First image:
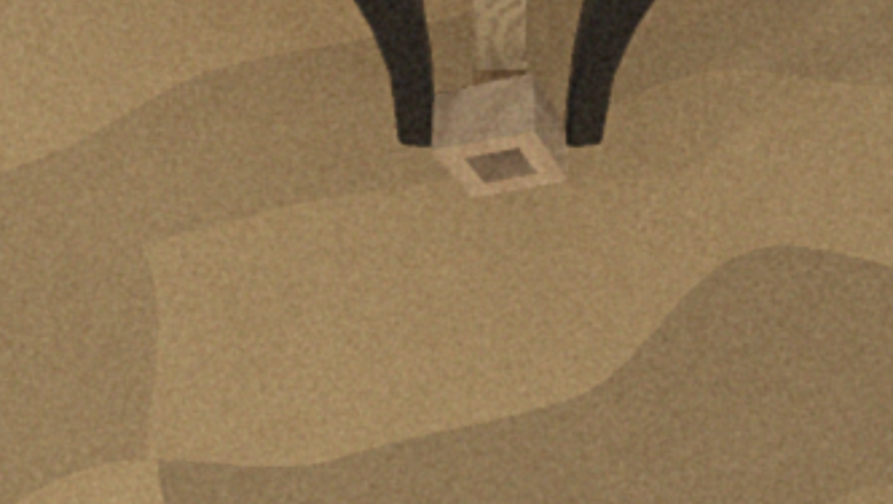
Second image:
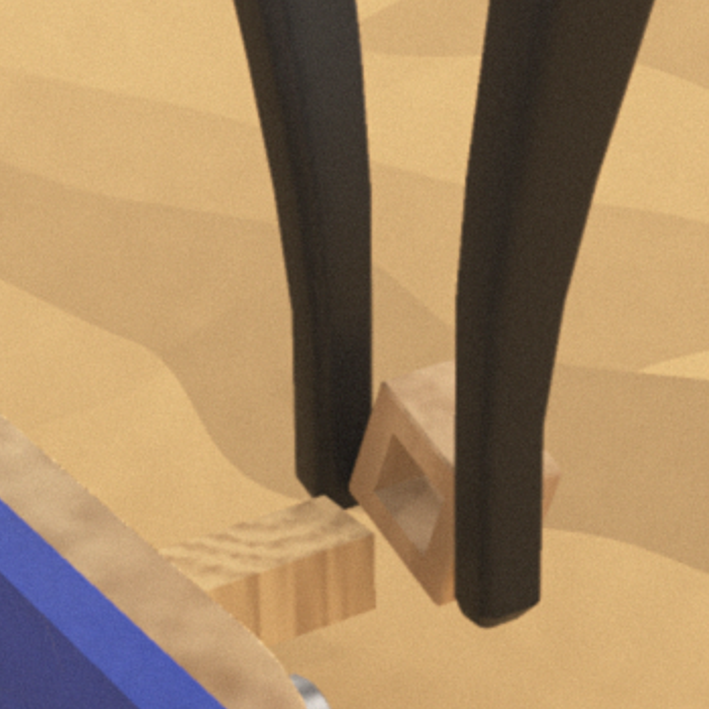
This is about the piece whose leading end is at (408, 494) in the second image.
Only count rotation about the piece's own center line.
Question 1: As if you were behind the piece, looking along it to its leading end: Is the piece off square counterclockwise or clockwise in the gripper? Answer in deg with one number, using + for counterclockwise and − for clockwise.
22
